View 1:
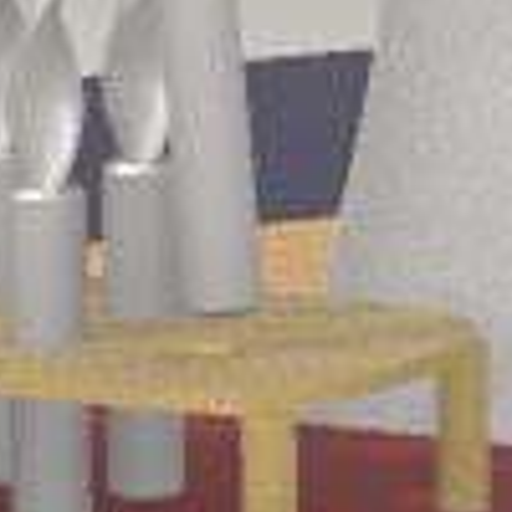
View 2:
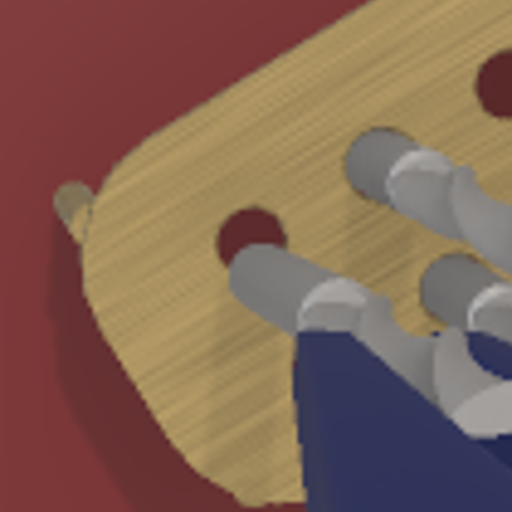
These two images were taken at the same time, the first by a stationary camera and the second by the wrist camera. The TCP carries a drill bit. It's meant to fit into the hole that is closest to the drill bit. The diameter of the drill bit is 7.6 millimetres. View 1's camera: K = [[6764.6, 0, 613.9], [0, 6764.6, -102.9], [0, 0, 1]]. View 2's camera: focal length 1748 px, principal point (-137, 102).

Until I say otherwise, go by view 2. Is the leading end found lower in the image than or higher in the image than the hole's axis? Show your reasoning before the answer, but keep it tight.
Leading end at (260, 276), hole at (253, 243)
Gap along the axis ≈ 4.1 mm
Pushed straight in, it lands at (252, 268)
Its miss has a component of 25.1 px toward the bottom of the picture
Scale that way ≈ 8.64 px/mm
Offset = 25.1 / 8.64 = 2.9 mm
=> Lower

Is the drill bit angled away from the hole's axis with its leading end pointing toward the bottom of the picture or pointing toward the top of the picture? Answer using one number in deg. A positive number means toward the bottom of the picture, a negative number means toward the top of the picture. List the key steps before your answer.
Leading end at (260, 276)
50 mm back along its center line: (396, 350)
If it were straight, that would be at (402, 403)
The difference has a component of 53.0 px toward the top of the picture
At about 11.74 px/mm, that's 53.0 / 11.74 = 4.5 mm
Its back end leans asin(4.5 / 50) = 5° that way, so its leading end points toward the bottom of the picture
=> 5

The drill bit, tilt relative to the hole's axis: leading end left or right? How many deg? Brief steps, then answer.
Leading end at (260, 276)
50 mm back along its center line: (396, 350)
If it were straight, that would be at (402, 403)
The difference has a component of 7.2 px left
At about 11.99 px/mm, that's 7.2 / 11.99 = 0.6 mm
Its back end leans asin(0.6 / 50) = 1° that way, so its leading end points right
=> 1° right
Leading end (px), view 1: (225, 309)
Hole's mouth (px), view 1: (198, 354)
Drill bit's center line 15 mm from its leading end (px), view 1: (211, 156)
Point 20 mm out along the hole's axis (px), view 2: (298, 281)
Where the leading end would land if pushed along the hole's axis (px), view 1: (226, 351)

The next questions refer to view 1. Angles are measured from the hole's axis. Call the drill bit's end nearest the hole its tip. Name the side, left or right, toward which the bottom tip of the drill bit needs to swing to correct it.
left

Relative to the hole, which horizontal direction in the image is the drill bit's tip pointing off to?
Right
